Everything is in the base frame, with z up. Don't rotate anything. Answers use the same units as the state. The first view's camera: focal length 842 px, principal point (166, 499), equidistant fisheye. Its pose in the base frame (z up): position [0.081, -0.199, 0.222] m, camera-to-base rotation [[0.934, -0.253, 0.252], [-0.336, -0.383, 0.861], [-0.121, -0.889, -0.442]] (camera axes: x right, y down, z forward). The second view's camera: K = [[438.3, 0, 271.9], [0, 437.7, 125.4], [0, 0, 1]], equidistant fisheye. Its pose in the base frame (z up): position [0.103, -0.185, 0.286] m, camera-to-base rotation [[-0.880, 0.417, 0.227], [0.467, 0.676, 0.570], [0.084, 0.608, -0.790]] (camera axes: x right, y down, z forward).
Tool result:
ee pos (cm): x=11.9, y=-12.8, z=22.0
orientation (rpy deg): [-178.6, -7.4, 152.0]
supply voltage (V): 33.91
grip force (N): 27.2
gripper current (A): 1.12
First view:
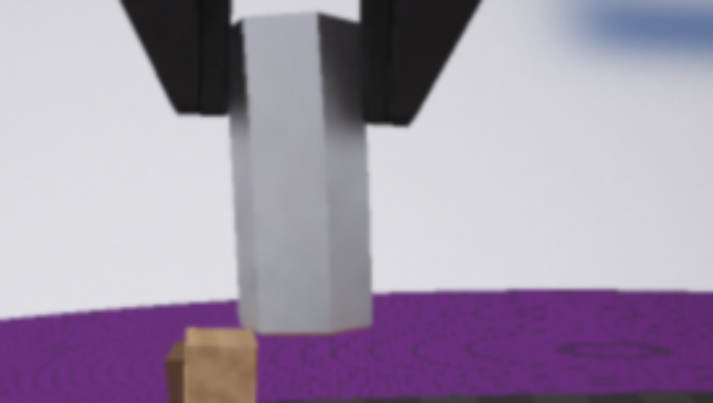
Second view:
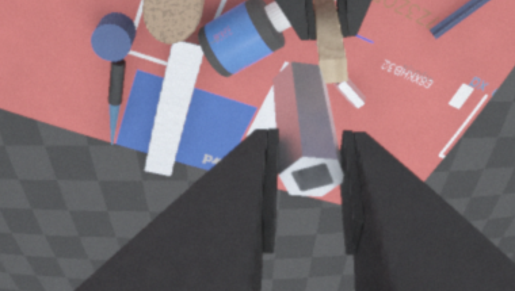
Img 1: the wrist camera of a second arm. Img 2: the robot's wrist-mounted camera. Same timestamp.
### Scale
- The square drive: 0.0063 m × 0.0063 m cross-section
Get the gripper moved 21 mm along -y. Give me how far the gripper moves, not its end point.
x=0.0, y=-2.1, z=0.0
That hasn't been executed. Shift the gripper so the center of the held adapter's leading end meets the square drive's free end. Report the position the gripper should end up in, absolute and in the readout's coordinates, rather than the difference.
x=11.1, y=-12.7, z=22.0
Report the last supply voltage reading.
33.91 V
